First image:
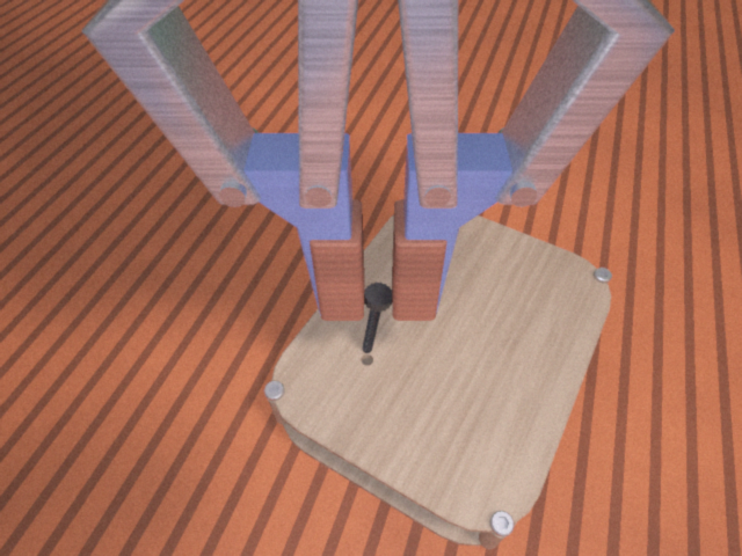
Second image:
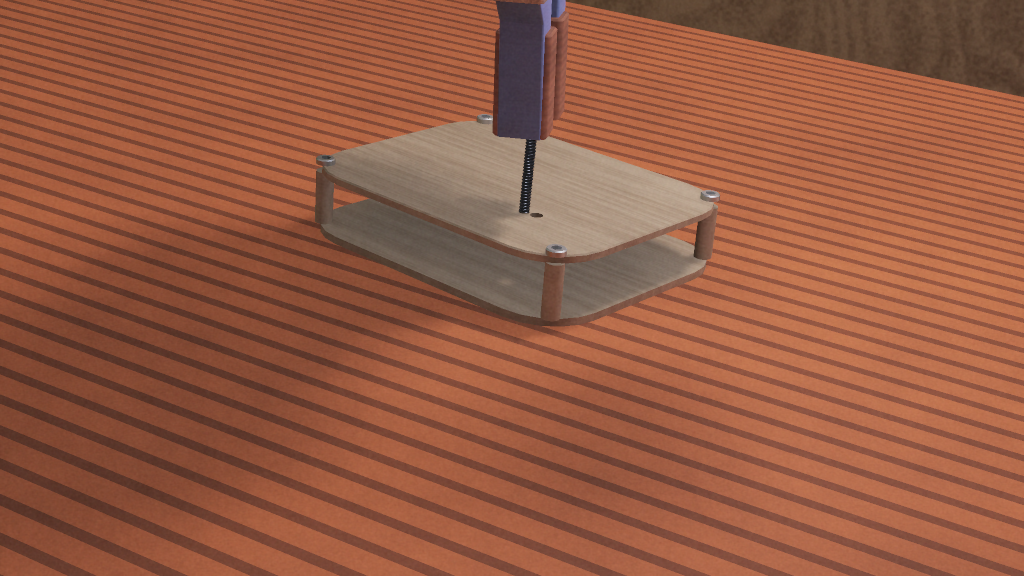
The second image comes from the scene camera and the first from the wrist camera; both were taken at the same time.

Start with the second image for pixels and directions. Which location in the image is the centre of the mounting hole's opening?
(536, 215)
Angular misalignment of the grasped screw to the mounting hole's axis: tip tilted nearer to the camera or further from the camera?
Nearer
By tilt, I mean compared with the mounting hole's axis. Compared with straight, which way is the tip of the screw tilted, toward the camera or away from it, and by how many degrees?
Toward the camera, 7°
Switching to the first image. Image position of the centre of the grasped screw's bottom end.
(367, 349)
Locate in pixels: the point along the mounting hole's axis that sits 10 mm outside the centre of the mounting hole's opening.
(366, 341)
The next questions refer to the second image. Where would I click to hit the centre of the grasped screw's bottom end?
(524, 212)
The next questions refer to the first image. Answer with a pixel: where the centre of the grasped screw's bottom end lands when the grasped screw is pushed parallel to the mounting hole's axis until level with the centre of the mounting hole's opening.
(367, 349)
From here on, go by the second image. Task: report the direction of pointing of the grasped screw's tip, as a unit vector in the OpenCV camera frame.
[-0.10, 0.96, 0.28]
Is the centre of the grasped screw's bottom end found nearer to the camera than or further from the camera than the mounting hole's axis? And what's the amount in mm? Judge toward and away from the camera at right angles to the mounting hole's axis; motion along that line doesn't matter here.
Further, 0.5 mm
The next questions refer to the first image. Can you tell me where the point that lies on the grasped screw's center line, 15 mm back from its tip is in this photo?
(373, 320)
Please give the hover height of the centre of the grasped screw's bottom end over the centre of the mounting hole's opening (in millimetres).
0.3 mm
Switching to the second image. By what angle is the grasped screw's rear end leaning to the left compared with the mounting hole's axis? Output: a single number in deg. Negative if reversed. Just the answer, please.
-1
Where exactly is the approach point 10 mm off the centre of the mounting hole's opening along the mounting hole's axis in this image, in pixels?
(539, 178)
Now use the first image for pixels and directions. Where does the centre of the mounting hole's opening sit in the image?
(367, 360)
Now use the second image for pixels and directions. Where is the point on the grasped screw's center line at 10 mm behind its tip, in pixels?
(527, 174)
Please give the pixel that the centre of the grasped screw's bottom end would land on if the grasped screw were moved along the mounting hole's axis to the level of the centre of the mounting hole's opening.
(523, 213)
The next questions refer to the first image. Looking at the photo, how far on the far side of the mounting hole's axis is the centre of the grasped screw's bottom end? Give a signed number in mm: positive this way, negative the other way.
3.3
